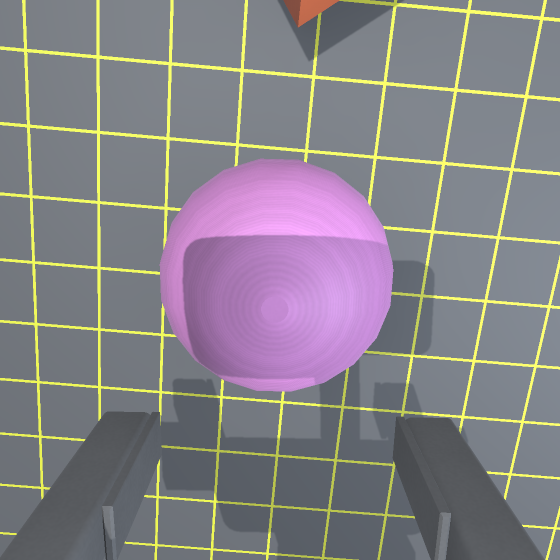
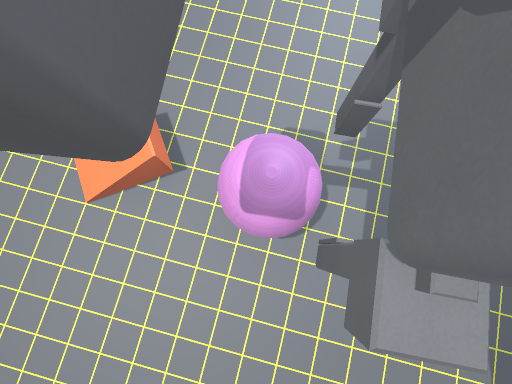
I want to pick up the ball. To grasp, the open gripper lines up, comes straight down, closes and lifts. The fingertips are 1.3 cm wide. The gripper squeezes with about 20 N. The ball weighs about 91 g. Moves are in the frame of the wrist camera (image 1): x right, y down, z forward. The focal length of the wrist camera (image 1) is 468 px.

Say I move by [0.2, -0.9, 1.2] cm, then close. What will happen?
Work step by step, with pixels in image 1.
Open fingertips: [178, 388] and [390, 392]
Their height above the table: 4.3 cm
Way in: clear.
The fingers overlap it by 1.1 cm from their tips.
They only catch its edge, so the first finger pushes it aside.
Answer: A finger catches its edge, and pushes it aside.

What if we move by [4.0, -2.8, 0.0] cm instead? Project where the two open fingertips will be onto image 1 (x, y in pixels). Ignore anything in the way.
[313, 324] and [546, 328]
